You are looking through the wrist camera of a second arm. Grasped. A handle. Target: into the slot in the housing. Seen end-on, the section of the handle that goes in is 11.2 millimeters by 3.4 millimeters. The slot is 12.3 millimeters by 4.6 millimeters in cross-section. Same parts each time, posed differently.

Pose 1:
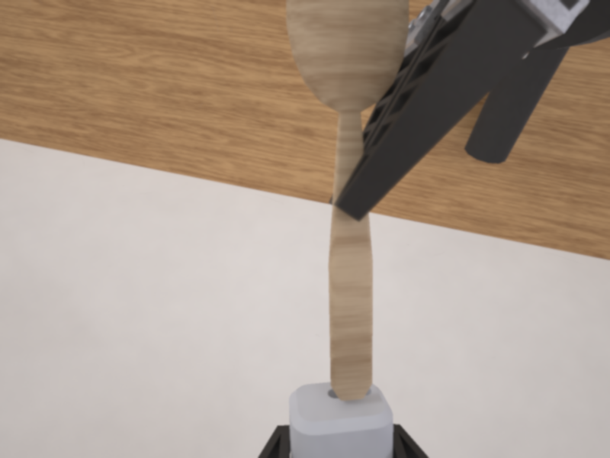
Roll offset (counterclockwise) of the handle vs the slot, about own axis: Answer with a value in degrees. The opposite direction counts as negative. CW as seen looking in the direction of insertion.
0

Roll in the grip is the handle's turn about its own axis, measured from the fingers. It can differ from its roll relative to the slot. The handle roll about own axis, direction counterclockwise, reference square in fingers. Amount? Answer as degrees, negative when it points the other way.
0

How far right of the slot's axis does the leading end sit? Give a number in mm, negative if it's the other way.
0.5
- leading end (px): (351, 397)

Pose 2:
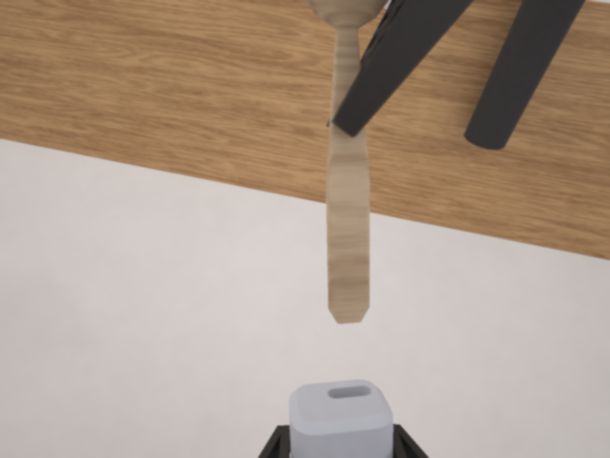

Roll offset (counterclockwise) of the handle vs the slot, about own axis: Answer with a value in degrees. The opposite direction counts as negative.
0

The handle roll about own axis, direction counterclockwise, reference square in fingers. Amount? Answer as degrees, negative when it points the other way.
0

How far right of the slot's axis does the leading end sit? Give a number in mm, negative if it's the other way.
0.0
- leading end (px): (349, 321)

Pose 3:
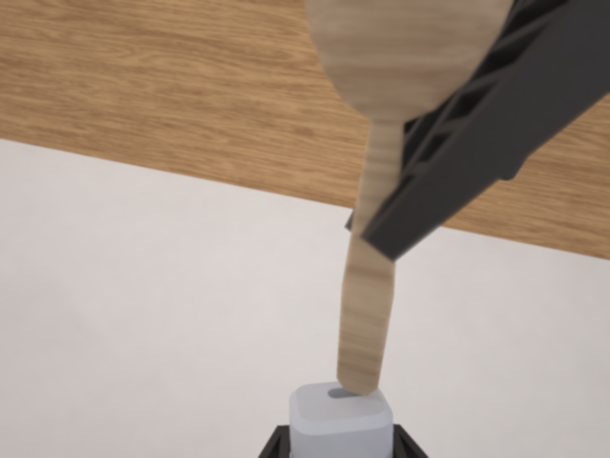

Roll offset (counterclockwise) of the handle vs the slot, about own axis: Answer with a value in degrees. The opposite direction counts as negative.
-26

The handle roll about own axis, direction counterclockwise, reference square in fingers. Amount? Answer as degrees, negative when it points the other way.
-27

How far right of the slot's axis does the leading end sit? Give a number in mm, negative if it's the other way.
1.7
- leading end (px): (355, 389)

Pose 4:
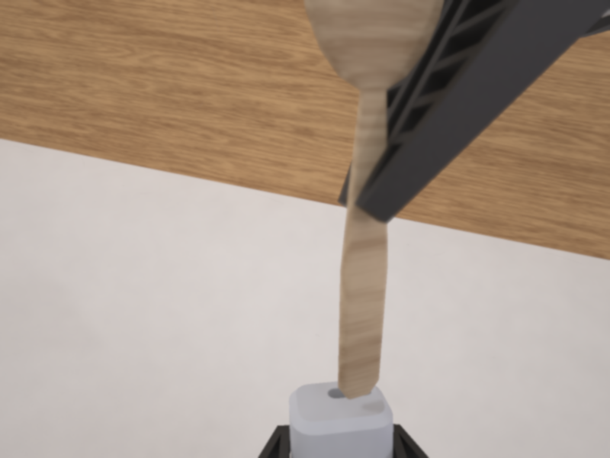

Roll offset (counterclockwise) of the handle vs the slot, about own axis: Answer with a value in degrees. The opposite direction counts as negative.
12

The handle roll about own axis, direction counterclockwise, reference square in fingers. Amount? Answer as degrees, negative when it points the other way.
0

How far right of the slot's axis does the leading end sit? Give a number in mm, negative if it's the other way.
2.2
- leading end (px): (358, 393)

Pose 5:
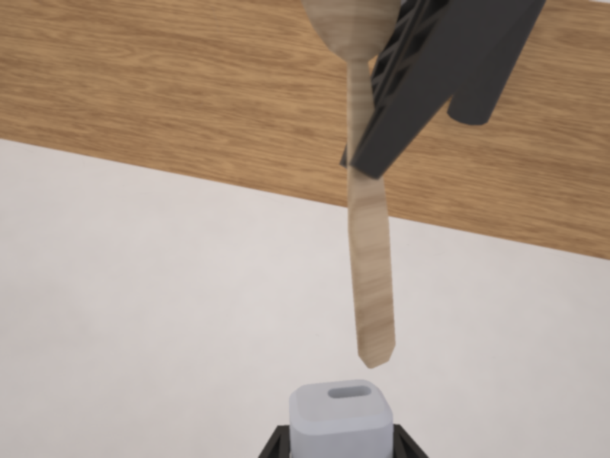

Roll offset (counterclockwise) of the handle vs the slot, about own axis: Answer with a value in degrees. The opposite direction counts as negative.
20

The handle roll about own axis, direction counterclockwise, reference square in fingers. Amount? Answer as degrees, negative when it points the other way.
17

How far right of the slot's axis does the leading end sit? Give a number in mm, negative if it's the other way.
7.5
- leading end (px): (378, 363)
